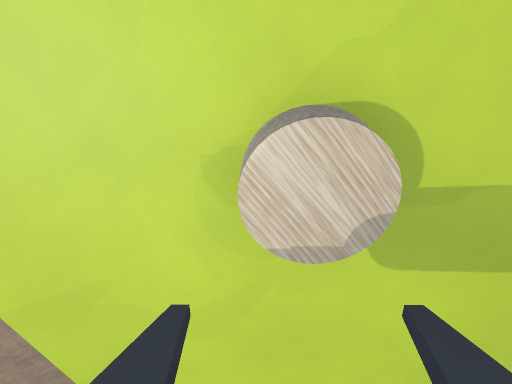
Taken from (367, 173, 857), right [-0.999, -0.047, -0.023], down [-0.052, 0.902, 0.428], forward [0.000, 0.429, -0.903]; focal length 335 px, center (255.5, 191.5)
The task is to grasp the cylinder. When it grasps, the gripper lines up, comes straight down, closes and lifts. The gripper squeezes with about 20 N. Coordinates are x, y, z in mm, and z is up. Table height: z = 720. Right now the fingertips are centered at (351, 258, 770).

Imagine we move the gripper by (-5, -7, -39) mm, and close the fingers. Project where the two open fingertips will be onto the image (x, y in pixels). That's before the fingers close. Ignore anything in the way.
(219, 231) and (385, 230)

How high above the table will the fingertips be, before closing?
11 mm

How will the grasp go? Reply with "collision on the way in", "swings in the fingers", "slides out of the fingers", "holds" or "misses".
slides out of the fingers

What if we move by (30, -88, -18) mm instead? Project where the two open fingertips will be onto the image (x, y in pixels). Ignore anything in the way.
(86, 23) and (345, 17)

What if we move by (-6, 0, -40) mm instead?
(220, 244) and (383, 243)

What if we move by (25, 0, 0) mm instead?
(118, 305) and (330, 306)

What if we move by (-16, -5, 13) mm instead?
(234, 331) and (476, 332)
